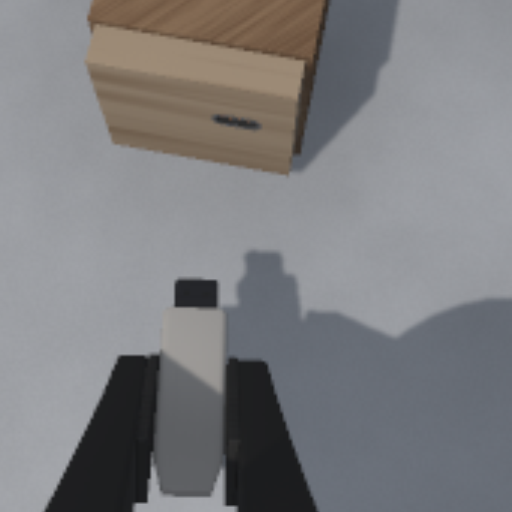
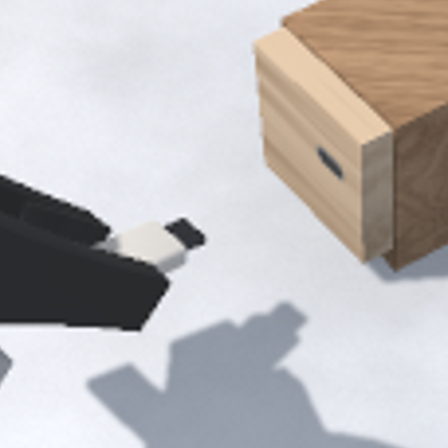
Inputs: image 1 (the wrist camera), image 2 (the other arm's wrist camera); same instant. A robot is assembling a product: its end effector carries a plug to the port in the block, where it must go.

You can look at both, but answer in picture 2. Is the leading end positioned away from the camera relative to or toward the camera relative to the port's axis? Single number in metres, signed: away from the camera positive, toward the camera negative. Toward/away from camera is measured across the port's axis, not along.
0.0011
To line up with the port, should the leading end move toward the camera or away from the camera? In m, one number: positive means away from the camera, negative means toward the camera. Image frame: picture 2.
-0.0011
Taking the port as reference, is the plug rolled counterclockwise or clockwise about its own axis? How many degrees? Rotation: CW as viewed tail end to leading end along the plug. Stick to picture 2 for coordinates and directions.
Clockwise, 3°
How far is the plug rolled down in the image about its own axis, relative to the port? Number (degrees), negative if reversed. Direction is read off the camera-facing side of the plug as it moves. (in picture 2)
3
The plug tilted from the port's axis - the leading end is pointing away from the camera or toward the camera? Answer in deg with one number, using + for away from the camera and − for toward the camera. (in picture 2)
16
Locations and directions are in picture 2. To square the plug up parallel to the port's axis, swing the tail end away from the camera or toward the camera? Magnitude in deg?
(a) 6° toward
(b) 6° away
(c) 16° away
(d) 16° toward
c
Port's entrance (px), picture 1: [236, 122]
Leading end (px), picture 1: [197, 281]
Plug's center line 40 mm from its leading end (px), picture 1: [186, 485]
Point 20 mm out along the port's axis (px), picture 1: [216, 212]
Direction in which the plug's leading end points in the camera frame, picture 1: [0.01, -0.87, 0.49]
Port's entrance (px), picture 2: [330, 163]
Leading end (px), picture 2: [194, 230]
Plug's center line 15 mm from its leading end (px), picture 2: [139, 255]
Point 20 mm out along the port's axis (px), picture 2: [253, 201]
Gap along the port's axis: 0.0344 m
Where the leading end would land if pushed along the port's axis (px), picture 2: [328, 162]
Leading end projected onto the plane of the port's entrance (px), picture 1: [232, 122]
